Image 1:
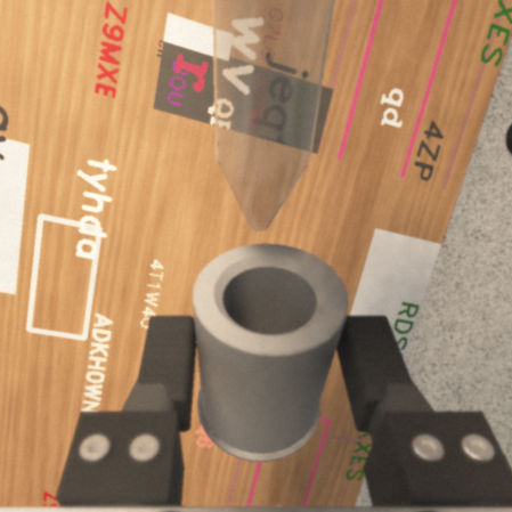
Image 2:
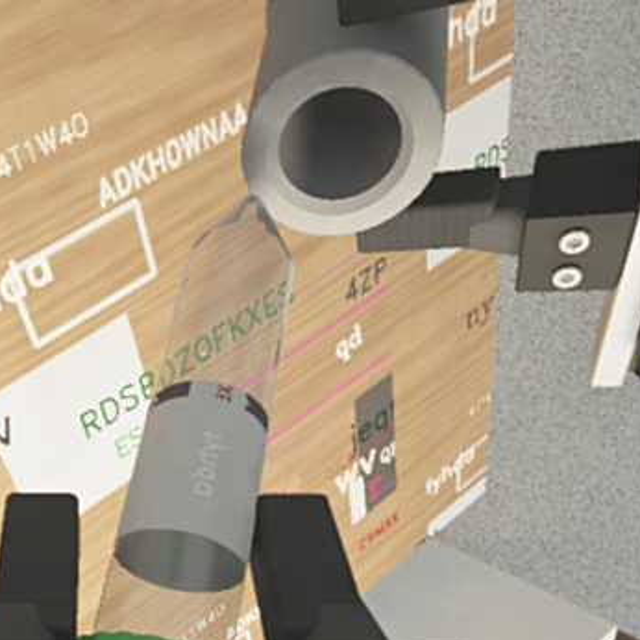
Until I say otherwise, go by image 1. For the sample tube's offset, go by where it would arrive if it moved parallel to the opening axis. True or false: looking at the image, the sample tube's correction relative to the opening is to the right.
True
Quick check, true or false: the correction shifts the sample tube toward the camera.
True
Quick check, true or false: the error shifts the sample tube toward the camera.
False
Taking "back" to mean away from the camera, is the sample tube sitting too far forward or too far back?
too far back
